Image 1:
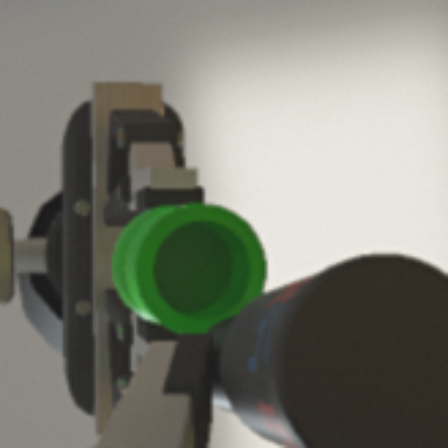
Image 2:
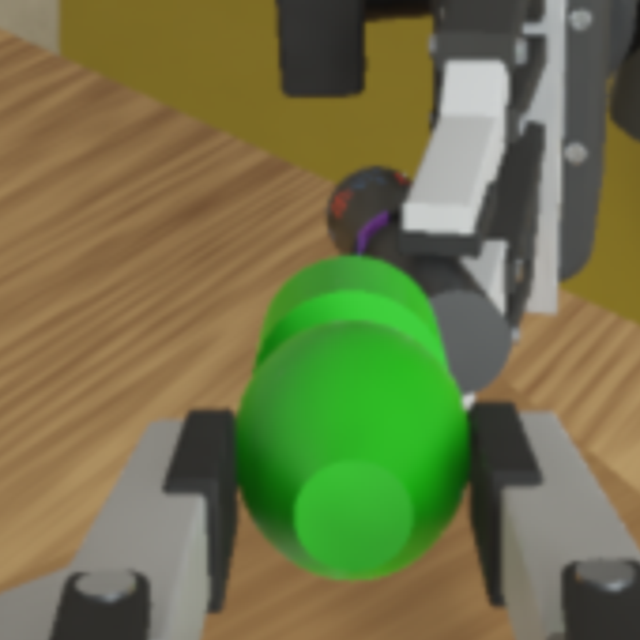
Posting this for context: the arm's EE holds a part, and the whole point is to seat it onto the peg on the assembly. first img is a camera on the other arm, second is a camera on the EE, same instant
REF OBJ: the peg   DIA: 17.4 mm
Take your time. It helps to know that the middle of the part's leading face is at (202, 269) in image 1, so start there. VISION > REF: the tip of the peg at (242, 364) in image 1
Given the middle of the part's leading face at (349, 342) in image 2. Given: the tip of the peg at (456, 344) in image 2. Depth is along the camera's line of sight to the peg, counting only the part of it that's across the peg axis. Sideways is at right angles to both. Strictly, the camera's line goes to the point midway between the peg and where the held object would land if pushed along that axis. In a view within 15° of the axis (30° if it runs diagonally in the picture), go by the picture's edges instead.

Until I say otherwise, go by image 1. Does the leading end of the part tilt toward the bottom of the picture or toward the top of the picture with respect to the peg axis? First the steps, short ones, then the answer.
Leading end at (202, 269)
50 mm back along its center line: (167, 264)
If it were straight, that would be at (178, 288)
The difference has a component of 23.8 px toward the top of the picture
At about 4.21 px/mm, that's 23.8 / 4.21 = 5.7 mm
Its back end leans asin(5.7 / 50) = 7° that way, so its leading end points toward the bottom of the picture
Final answer: Down
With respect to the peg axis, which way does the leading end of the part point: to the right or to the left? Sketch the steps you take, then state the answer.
Leading end at (202, 269)
50 mm back along its center line: (167, 264)
If it were straight, that would be at (178, 288)
The difference has a component of 10.9 px to the left
At about 4.22 px/mm, that's 10.9 / 4.22 = 2.6 mm
Its back end leans asin(2.6 / 50) = 3° that way, so its leading end points to the right
Final answer: Right
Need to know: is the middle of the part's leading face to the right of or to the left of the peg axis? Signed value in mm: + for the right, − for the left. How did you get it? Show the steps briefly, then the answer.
Leading end at (202, 269), peg at (242, 364)
Gap along the axis ≈ 11.4 mm
Pushed straight on, it lands at (210, 264)
Its miss has a component of 33.3 px to the left
Scale that way ≈ 5.57 px/mm
Offset = 33.3 / 5.57 = 6.0 mm
Final answer: -6.0
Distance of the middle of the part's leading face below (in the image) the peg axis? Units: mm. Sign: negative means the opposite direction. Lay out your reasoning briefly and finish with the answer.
Leading end at (202, 269), peg at (242, 364)
Gap along the axis ≈ 11.4 mm
Pushed straight on, it lands at (210, 264)
Its miss has a component of 99.5 px toward the top of the picture
Scale that way ≈ 5.64 px/mm
Offset = 99.5 / 5.64 = 17.6 mm
Final answer: -17.6
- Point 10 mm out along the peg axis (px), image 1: (234, 364)
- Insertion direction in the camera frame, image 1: [0.19, -0.15, -0.97]
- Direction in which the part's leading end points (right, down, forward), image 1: [0.23, -0.03, -0.97]
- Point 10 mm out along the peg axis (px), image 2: (469, 366)
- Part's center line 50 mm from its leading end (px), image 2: (352, 466)
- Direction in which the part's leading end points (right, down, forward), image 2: [0.00, -0.19, 0.98]
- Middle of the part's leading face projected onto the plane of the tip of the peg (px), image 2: (340, 318)
